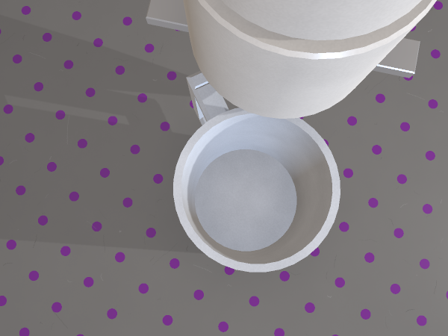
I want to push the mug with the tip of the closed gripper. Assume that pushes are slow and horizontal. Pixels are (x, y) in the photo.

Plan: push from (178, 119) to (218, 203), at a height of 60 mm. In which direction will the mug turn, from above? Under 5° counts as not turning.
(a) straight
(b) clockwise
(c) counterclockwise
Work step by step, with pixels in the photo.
In the photo, it goes mostly down.
The center of mass is at (244, 185). Projected to the push's height, it's at (246, 181).
The push's line passes left of the center of mass.
Pushing down, left of the center of mass, turns it counterclockwise.
Answer: c
